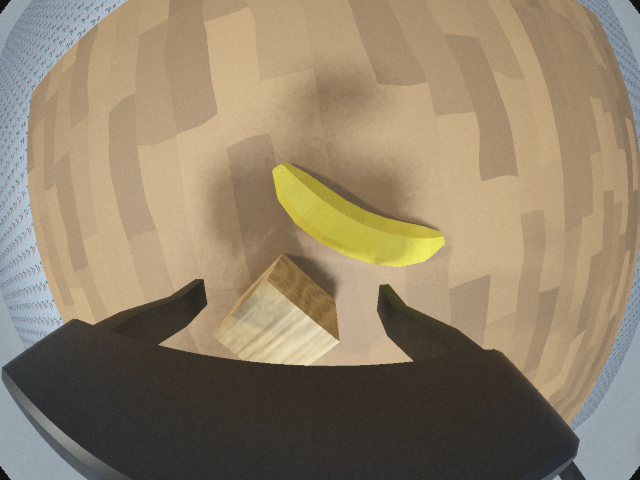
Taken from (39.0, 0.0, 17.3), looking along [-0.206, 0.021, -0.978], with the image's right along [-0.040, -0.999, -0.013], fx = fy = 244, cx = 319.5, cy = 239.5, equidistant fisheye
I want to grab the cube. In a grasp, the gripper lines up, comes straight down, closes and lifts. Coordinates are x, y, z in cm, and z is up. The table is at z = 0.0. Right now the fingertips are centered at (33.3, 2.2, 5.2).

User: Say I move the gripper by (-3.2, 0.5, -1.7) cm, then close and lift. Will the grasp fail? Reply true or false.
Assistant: false

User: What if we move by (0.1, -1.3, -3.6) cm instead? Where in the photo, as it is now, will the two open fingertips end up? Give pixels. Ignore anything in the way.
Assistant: (243, 271) and (385, 274)

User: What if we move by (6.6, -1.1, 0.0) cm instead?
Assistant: (208, 175) and (399, 174)

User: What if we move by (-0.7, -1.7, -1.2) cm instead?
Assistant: (239, 296) and (400, 298)

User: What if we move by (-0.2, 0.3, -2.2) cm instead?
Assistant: (216, 281) and (367, 286)
